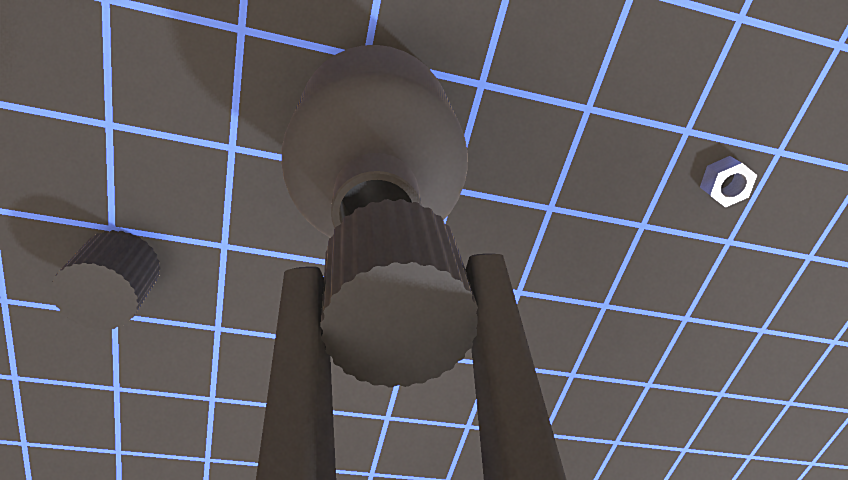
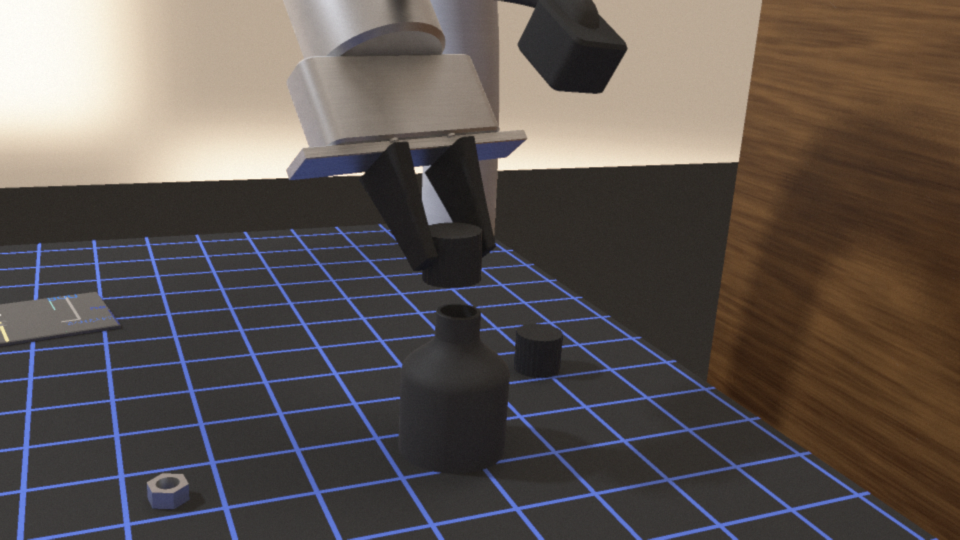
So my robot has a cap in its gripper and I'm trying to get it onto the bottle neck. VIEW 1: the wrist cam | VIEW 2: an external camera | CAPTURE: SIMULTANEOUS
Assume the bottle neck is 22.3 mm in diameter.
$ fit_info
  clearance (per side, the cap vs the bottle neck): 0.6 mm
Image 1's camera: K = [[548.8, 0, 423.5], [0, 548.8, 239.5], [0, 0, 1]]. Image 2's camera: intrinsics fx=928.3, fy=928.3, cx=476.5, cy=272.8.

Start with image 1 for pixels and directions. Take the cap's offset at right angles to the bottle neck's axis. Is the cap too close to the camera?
No.

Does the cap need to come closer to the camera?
Yes.

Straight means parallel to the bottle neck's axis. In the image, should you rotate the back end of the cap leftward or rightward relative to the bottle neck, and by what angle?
Leftward, 2°

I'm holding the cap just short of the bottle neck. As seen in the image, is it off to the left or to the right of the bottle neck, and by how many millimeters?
To the right, 3 mm

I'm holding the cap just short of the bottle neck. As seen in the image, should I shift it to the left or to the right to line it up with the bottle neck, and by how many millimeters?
To the left, 3 mm

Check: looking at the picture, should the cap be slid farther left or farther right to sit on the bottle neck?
Farther left

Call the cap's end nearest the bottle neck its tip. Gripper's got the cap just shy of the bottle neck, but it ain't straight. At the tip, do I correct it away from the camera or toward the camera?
Away
